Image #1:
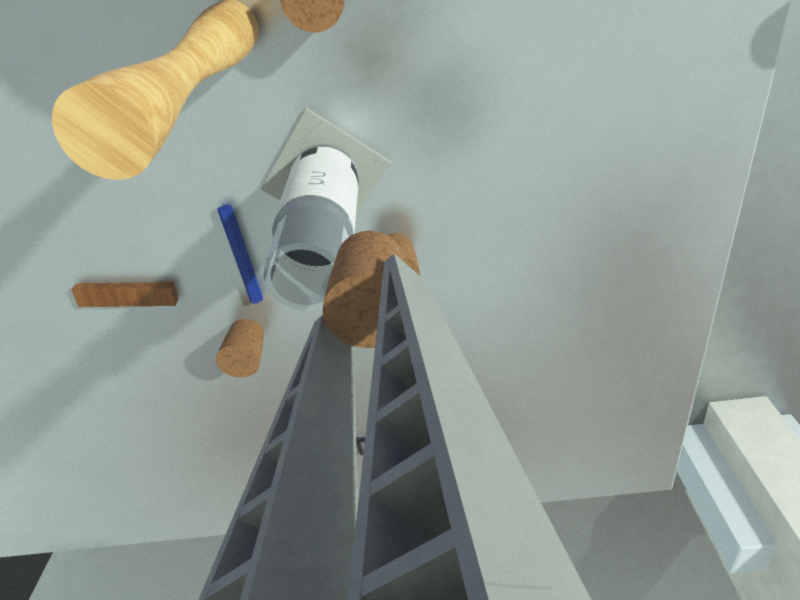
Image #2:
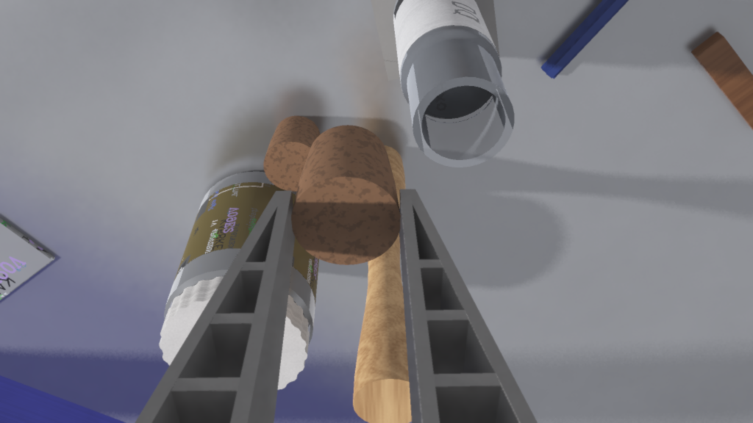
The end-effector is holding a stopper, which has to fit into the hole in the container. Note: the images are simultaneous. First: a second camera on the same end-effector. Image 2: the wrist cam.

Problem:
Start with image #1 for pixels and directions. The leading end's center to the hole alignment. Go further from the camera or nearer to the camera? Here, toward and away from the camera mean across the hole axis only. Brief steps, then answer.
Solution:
Image #1: leading end at [370, 260], hole at [304, 278]
Image #2: leading end at [348, 160], hole at [463, 124]
Let g be the gap along the axis, d the offset away from image #1's camera, and s the offset to the right in image #1
s ≈ 21.3 mm
In image #1 it looks -9.9 mm out along the axis: 0.56 g + 0.82 d - 0.08 s = -9.9
In image #2 it looks 0.9 mm out along the axis: 0.49 g - 0.28 d - 0.83 s = 0.9
Solving: g = 23.2 mm, d = -25.8 mm
=> further

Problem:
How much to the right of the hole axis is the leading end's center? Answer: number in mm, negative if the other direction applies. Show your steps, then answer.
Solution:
Leading end at [370, 260], hole at [304, 278]
Gap along the axis ≈ 23.1 mm
Pushed straight in, it lands at [371, 225]
Its miss has a component of 59.8 px to the right
Scale that way ≈ 2.81 px/mm
Offset = 59.8 / 2.81 = 21.3 mm
=> 21.3
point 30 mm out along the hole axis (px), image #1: [293, 329]
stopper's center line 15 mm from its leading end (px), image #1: [369, 286]
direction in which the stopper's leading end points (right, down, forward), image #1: [-0.02, -0.58, 0.81]
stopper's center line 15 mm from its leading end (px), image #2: [347, 192]
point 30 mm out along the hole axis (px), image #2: [478, 179]
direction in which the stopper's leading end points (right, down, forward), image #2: [-0.02, -0.58, 0.81]
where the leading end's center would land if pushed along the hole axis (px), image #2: [349, 118]
